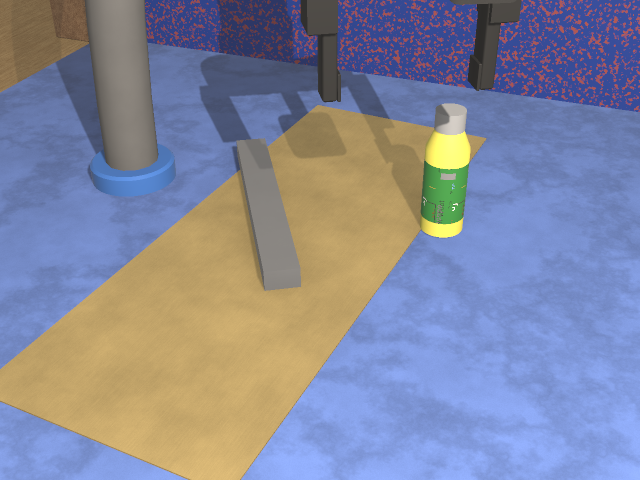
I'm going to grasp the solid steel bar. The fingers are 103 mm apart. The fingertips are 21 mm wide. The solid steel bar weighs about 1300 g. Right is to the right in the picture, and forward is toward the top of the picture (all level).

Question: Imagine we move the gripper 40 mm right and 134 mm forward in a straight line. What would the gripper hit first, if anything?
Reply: Nothing
